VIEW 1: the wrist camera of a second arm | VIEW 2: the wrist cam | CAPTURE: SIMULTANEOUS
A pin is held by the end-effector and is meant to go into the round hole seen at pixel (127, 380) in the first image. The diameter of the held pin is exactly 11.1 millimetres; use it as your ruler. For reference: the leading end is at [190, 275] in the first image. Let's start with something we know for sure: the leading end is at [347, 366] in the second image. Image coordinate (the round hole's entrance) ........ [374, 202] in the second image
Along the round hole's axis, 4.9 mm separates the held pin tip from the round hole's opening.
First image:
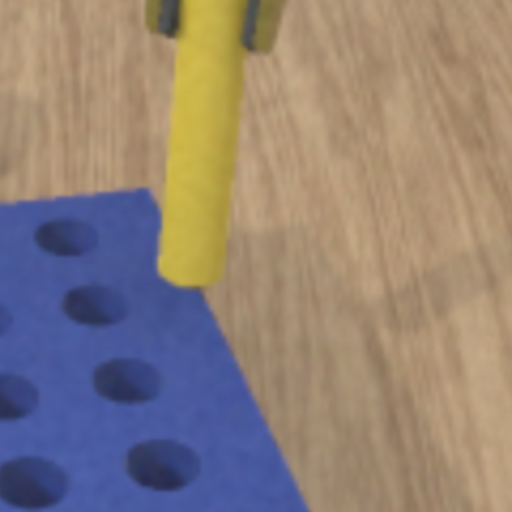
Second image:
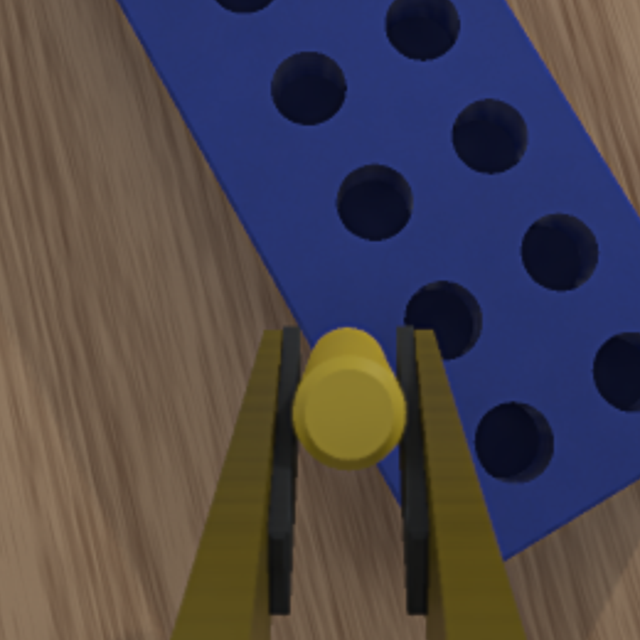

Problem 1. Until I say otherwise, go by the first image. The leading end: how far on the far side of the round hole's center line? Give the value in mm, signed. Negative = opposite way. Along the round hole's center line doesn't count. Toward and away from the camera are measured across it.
23
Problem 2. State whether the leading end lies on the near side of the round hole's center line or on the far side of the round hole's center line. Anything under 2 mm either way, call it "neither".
far side
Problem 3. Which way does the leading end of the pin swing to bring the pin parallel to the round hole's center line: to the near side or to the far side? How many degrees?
5° to the far side
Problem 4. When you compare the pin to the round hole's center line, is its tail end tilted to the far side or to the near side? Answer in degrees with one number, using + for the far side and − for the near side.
5
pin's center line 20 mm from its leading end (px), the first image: [200, 170]
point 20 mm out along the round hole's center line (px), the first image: [134, 279]
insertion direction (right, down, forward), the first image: [0.02, 0.77, 0.63]
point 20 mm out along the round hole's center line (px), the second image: [377, 184]
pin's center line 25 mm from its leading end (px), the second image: [347, 378]
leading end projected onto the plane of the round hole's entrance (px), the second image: [347, 366]
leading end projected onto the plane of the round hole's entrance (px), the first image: [187, 299]
